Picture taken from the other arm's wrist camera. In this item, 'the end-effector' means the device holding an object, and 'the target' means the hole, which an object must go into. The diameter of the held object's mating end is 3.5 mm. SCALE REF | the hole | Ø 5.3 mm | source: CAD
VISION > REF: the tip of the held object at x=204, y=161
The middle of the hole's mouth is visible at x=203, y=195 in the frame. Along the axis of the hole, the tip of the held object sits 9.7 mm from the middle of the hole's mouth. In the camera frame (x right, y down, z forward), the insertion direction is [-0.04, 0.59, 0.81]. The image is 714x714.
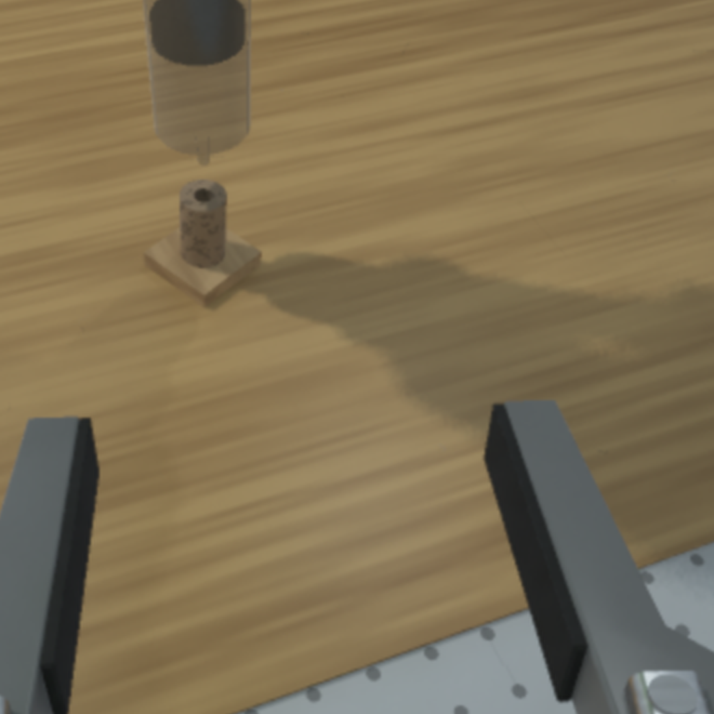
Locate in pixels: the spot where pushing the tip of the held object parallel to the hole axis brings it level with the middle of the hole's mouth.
x=203, y=191

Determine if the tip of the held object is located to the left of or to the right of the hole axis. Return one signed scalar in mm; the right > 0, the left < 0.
0.2

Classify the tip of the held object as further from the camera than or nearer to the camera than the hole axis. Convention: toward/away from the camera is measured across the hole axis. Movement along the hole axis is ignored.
further

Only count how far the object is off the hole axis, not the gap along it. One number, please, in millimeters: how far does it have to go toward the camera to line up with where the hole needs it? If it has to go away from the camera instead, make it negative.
+1.4 mm

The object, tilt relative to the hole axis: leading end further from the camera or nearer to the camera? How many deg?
0 degrees

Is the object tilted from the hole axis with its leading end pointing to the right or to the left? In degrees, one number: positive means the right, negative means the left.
2

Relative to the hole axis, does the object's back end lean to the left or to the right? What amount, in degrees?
2 degrees left
